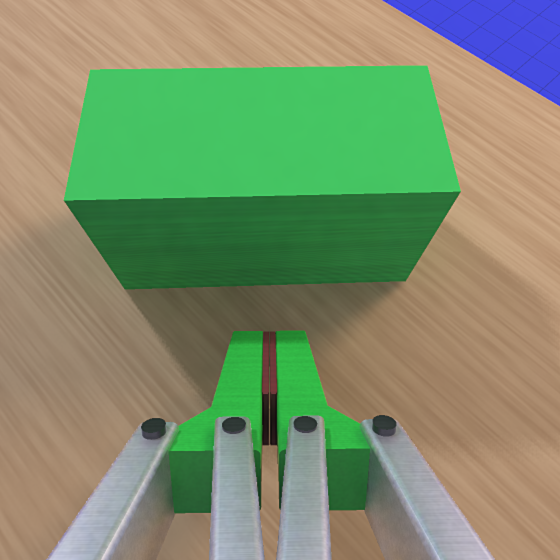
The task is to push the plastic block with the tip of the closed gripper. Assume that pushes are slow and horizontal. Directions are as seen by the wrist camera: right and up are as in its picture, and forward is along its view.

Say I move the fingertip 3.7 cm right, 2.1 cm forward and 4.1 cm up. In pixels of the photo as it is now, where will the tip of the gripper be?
(380, 222)

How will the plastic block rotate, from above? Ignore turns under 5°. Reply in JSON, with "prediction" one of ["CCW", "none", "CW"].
{"prediction": "CCW"}

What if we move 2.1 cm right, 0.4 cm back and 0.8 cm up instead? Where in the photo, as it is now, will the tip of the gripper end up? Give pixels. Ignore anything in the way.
(343, 329)
